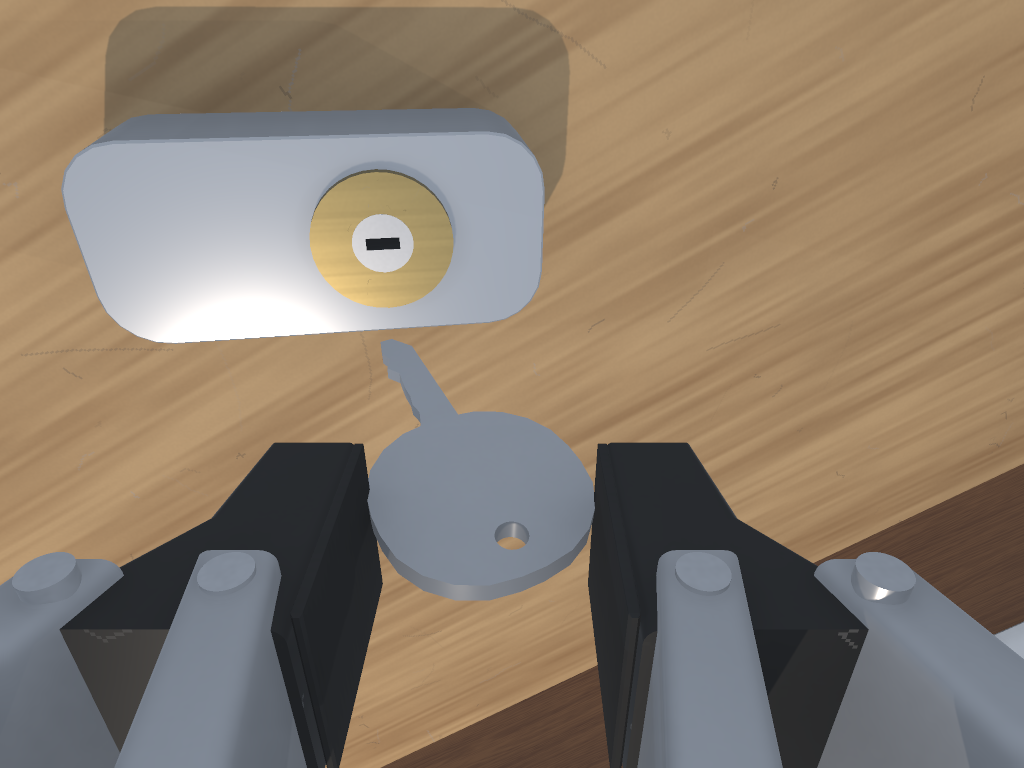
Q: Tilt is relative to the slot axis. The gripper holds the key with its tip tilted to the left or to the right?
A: The tip is tilted to the left.

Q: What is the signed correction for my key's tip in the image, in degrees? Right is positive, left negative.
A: 19°

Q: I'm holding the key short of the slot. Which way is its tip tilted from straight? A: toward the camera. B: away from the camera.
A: A

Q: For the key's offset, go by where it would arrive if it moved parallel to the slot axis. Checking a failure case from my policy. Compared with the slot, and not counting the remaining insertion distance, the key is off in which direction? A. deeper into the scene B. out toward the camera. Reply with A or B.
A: A

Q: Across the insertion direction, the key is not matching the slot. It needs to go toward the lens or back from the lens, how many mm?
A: Toward the lens, 2.4 mm.
